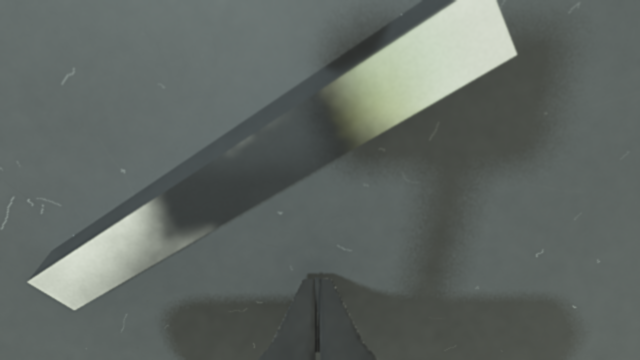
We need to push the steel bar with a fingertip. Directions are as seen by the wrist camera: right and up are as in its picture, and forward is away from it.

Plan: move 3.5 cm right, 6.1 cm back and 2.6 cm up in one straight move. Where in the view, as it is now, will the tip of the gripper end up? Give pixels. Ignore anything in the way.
[485, 238]

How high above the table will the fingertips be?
4.0 cm

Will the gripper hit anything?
No.
